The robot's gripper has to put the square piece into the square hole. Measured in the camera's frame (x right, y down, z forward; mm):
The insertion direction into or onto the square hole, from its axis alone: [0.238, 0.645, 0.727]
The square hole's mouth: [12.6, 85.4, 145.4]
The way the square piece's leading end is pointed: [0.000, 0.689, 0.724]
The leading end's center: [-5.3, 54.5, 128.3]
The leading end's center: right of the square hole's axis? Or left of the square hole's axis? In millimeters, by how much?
Left, 9 mm

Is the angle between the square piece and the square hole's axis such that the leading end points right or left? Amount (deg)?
Left, 14°

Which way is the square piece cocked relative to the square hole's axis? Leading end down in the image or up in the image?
Down

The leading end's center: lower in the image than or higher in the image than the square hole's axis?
Higher
